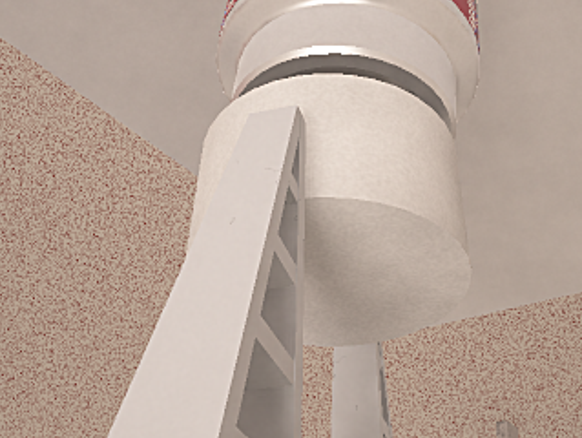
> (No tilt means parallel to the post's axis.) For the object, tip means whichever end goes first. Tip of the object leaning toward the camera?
No
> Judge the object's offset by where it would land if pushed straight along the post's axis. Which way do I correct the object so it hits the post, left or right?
right
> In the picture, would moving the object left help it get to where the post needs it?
No
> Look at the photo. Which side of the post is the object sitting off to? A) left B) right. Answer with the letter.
A
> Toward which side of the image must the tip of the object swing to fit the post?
Right
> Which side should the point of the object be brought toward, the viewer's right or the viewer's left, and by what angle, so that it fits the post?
The viewer's right, 4°
